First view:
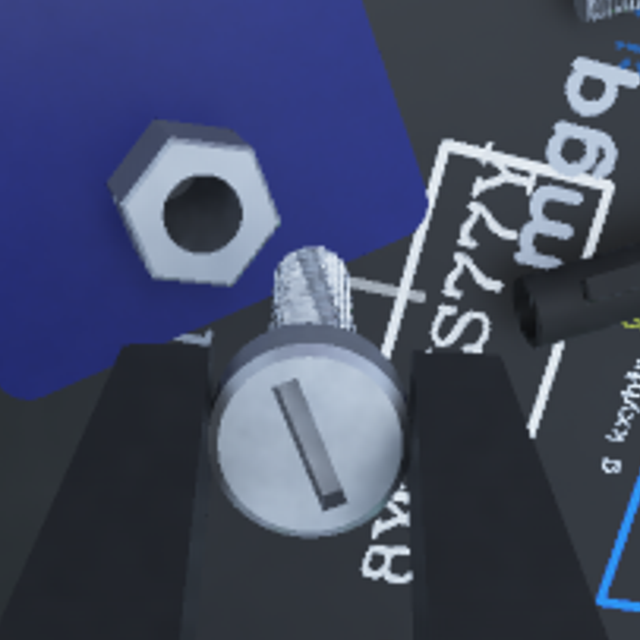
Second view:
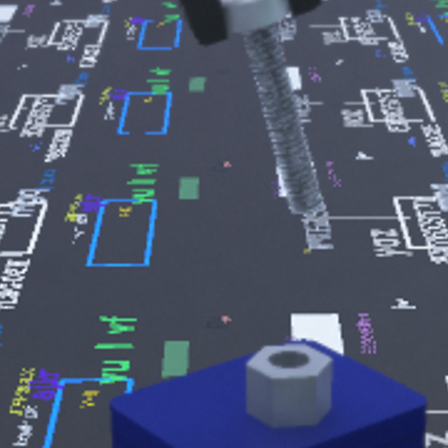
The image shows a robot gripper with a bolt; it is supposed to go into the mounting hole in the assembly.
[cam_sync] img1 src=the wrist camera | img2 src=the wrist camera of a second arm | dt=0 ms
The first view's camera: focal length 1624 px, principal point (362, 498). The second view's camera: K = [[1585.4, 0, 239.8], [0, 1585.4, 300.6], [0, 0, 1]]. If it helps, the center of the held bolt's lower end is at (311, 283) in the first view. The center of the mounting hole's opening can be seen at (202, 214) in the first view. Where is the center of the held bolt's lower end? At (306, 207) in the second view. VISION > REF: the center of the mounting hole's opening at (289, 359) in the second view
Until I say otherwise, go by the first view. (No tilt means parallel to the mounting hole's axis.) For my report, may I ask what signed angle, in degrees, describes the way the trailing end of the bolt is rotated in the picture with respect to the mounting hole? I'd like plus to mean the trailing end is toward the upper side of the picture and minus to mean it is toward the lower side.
+2°

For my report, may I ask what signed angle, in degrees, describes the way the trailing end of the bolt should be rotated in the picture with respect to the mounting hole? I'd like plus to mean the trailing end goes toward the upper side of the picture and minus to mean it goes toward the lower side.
-2°

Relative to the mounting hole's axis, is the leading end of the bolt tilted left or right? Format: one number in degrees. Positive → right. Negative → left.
+14

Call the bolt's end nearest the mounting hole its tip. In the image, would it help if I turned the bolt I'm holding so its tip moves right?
No

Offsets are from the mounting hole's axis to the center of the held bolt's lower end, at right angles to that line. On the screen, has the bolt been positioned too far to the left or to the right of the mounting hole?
It has been positioned too far to the right.

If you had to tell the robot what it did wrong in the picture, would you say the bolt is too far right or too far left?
I'd say it's too far right.

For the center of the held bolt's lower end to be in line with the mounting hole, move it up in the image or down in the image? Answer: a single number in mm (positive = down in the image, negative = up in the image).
+0.6

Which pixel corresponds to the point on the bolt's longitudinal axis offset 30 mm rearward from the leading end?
(310, 399)

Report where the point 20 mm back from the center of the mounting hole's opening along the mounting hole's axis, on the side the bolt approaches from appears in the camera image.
(248, 269)

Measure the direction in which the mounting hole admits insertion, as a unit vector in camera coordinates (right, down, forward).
[-0.27, -0.38, 0.89]

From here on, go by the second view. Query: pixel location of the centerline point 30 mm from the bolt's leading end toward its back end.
(262, 41)

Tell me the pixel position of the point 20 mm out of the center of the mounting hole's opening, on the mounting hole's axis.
(288, 252)

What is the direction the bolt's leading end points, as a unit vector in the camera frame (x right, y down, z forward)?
[0.26, 0.88, 0.40]

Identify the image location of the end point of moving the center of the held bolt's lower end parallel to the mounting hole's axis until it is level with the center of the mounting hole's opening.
(306, 355)

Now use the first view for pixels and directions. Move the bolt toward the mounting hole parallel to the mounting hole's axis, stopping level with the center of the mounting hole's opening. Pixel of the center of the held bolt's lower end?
(239, 205)
